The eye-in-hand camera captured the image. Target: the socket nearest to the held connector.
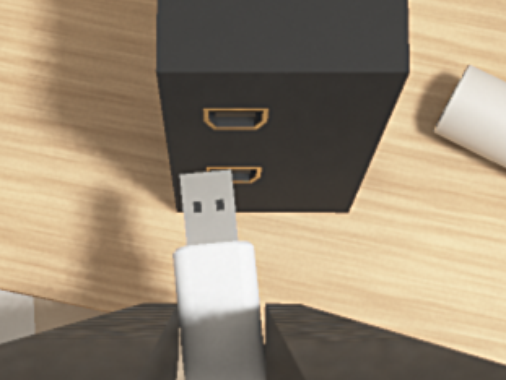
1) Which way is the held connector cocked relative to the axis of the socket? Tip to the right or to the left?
left
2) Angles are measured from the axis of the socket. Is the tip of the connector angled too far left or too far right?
Too far left
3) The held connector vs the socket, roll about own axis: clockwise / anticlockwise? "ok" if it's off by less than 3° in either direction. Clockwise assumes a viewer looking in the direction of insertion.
ok
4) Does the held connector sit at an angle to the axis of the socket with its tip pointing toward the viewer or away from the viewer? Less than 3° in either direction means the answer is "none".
none
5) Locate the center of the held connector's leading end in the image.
(205, 177)
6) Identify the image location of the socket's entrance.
(235, 119)
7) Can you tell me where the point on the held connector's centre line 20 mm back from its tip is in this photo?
(217, 300)
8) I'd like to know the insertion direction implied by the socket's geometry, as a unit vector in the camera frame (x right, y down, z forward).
[0.01, -0.99, 0.15]
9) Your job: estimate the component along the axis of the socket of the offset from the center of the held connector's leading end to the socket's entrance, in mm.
9.6
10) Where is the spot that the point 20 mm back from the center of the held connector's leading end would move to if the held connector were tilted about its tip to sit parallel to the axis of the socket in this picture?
(204, 301)
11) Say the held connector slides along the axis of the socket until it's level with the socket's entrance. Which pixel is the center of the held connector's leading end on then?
(206, 120)
